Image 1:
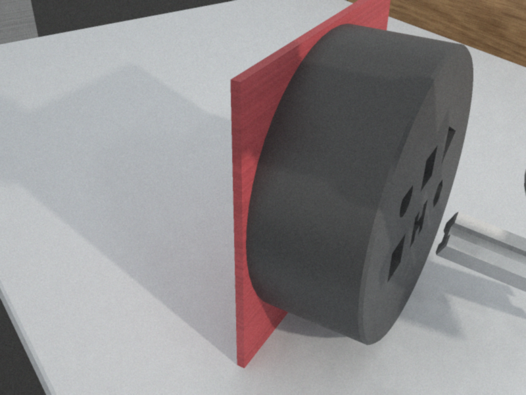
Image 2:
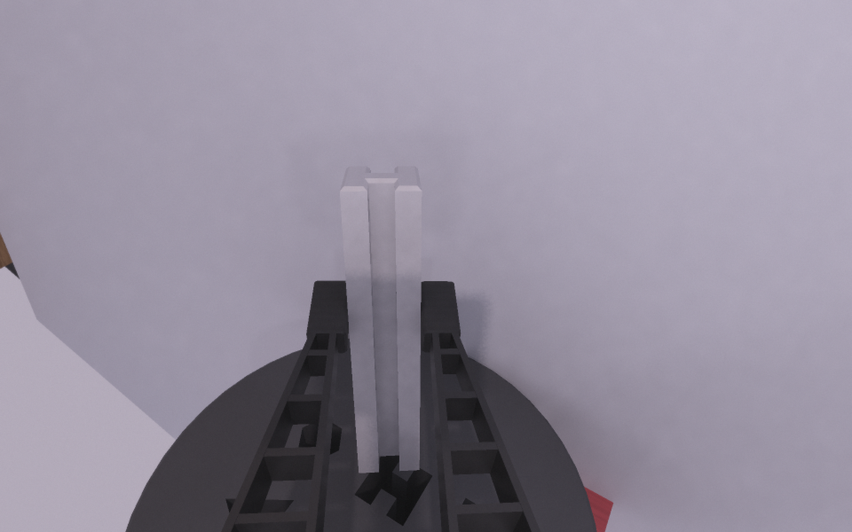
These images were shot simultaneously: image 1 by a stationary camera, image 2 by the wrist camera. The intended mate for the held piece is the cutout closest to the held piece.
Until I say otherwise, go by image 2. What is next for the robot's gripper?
Tilt the held piece's back end 17 degrees closer to the camera, pivoting on its tip. Twist it 34 degrees clockwise, as seen from its back end. Shift the held piece 2 mm right and 7 mm closer to the camera. Then guide it straight in.
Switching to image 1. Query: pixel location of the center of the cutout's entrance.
(418, 223)
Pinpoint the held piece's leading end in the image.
(445, 233)
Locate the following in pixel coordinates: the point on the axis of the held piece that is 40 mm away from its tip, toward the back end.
(516, 261)
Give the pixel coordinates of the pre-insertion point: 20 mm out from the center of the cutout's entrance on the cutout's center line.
(455, 235)
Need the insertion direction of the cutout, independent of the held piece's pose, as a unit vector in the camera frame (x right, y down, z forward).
[-0.86, -0.29, 0.42]
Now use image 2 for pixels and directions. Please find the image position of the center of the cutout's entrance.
(394, 484)
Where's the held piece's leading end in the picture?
(389, 450)
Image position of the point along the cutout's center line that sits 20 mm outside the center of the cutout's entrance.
(395, 460)
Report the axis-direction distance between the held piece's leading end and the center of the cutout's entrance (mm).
14 mm
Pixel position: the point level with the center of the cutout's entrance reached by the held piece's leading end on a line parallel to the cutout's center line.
(389, 467)
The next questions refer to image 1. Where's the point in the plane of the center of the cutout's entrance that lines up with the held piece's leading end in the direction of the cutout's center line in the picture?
(420, 225)
